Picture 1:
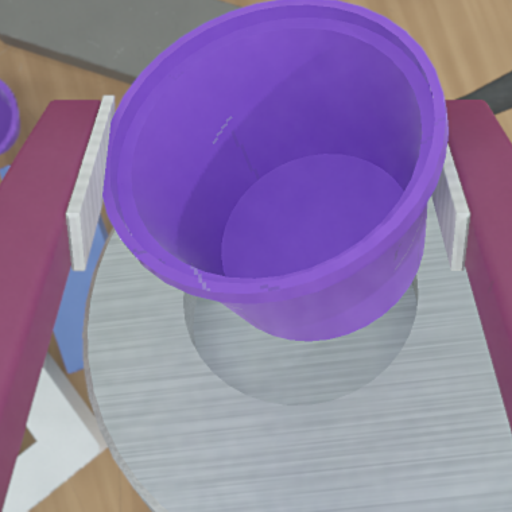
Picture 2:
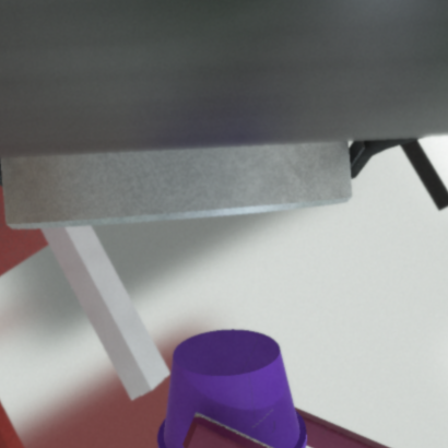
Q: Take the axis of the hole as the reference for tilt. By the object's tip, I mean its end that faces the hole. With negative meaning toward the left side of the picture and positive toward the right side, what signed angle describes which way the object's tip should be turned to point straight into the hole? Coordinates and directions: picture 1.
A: -9°
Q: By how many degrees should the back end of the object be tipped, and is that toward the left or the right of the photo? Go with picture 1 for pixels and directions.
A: 9°, toward the right.
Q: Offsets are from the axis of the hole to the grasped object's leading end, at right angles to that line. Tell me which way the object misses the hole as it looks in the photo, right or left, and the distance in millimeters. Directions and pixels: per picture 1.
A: Right, 3 millimeters
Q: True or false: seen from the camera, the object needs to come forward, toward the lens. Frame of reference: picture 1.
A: False
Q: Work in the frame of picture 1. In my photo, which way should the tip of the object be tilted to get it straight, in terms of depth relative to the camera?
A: Away from the camera
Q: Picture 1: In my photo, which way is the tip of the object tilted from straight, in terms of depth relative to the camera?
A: Toward the camera
